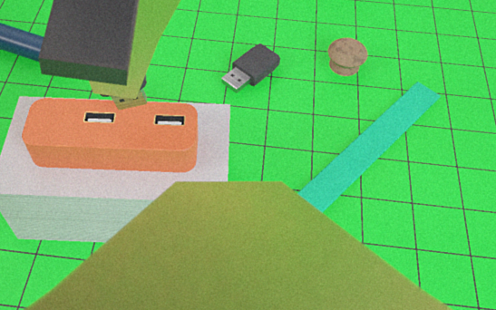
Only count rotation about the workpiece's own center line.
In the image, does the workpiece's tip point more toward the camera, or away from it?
Away
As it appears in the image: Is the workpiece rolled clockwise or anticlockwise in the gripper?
Anticlockwise
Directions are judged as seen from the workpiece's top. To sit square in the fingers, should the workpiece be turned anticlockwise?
No
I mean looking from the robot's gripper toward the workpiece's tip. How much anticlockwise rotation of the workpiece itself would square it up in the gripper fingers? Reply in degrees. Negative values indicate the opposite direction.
-10.6
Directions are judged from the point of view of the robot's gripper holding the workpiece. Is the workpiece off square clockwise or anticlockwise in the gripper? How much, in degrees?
10.6° anticlockwise
